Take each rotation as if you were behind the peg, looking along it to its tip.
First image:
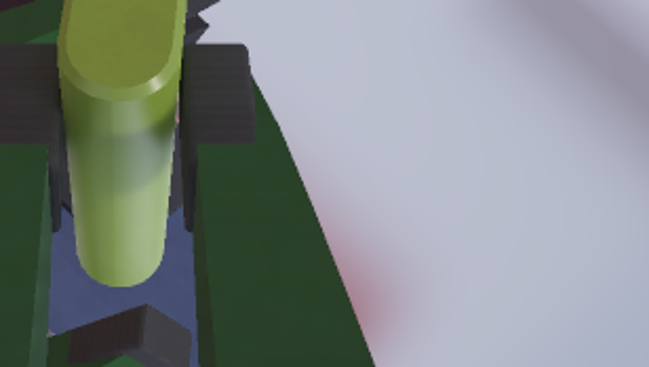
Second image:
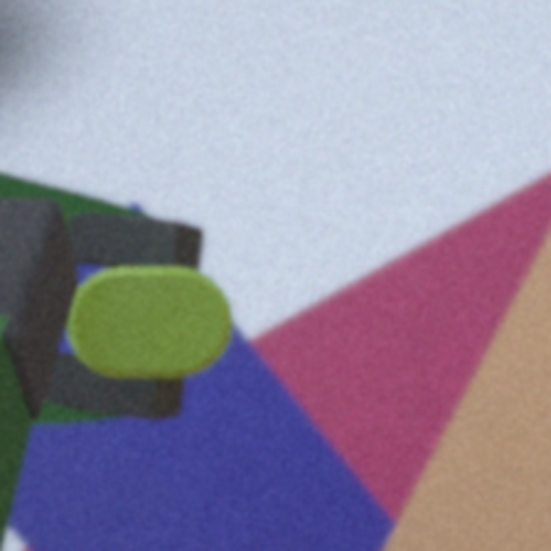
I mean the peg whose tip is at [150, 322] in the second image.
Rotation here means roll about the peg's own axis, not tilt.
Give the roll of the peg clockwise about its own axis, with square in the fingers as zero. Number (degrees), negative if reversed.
7
